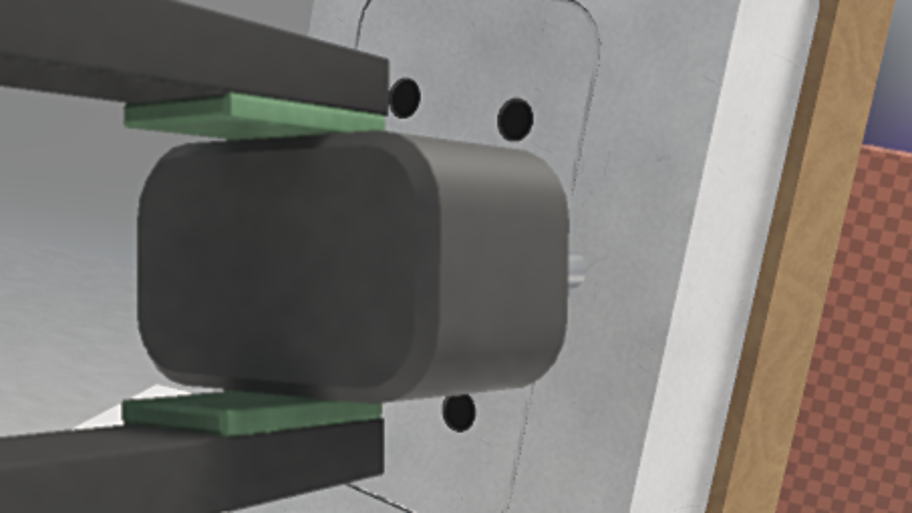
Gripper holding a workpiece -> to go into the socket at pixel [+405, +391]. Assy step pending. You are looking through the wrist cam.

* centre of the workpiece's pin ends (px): (504, 269)
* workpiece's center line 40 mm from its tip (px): (265, 265)
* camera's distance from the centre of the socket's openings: 18.6 cm
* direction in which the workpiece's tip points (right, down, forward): [0.62, -0.01, 0.78]
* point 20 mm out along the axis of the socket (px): (305, 401)
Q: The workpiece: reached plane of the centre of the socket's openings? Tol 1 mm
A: no
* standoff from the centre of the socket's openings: 12 mm
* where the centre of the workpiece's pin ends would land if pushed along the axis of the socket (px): (560, 269)
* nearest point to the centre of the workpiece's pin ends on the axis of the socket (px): (345, 397)
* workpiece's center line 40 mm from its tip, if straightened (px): (265, 265)
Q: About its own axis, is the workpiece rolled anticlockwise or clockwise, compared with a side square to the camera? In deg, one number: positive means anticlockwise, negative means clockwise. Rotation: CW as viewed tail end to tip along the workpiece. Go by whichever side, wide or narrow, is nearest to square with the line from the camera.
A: 0
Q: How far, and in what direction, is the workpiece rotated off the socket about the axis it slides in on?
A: 12 degrees counterclockwise
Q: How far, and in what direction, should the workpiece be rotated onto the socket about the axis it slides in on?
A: 12 degrees clockwise
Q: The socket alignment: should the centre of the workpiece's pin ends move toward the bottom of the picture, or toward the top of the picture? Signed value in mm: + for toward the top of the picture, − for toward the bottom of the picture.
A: -15
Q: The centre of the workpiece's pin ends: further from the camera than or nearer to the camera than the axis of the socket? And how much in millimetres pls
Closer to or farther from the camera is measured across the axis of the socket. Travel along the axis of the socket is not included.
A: nearer, 26 mm
